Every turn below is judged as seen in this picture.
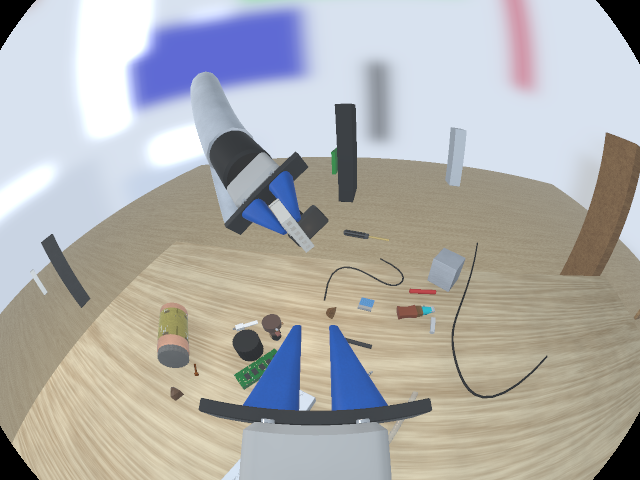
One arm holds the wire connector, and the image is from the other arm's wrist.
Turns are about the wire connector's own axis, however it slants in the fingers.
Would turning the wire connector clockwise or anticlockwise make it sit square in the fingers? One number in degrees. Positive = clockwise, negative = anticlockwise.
-9
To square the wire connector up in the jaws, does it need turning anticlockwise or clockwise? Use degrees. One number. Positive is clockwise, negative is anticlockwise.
-9
